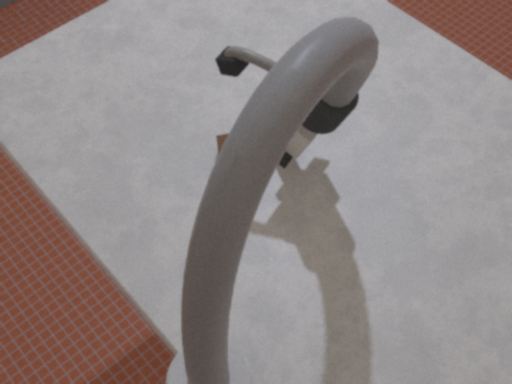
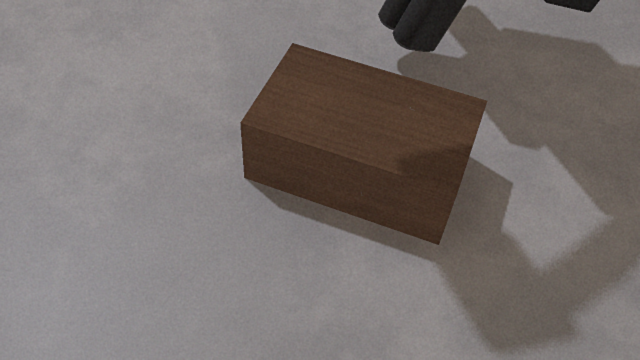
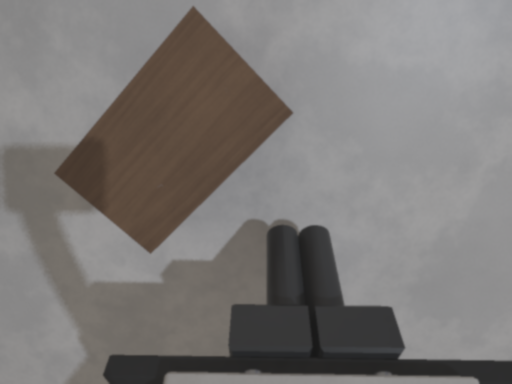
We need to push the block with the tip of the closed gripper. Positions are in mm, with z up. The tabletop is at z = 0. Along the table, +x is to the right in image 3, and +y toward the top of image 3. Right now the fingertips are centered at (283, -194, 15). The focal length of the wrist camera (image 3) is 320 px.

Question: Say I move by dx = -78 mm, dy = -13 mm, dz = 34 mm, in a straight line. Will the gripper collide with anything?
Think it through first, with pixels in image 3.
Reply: Path of the gripper's tip: (296, 239) to (77, 316)
Height above the table: 15 mm to 49 mm
Nothing is in the way.
Answer: No
